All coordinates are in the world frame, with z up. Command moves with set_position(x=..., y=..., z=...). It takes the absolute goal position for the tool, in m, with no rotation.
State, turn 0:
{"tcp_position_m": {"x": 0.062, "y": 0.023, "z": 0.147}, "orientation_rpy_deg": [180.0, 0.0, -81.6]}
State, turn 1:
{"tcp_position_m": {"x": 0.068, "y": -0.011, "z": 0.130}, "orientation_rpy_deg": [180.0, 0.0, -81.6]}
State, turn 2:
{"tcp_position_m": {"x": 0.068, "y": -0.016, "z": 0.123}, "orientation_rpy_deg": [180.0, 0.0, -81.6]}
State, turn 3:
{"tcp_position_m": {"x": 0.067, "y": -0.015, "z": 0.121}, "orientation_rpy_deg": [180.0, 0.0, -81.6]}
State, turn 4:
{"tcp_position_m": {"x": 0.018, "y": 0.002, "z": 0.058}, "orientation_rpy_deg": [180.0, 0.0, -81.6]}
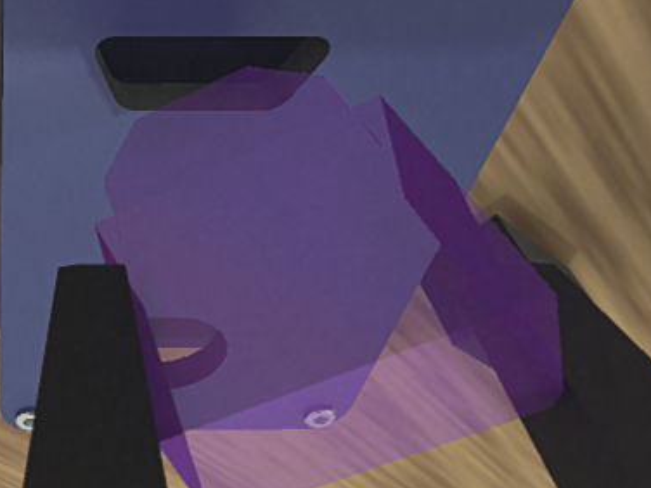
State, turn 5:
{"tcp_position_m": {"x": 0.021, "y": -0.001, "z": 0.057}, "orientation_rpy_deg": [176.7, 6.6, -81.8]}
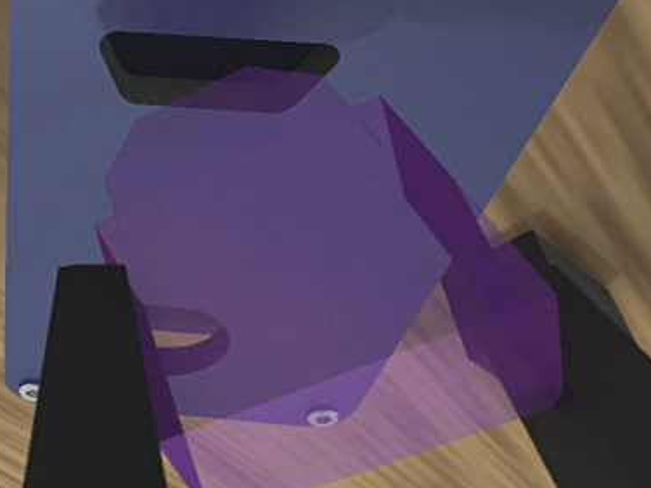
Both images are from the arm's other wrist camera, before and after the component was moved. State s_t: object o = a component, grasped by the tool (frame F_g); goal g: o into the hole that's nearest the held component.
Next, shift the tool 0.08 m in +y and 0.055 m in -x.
set_position(x=-0.034, y=0.079, z=0.057)
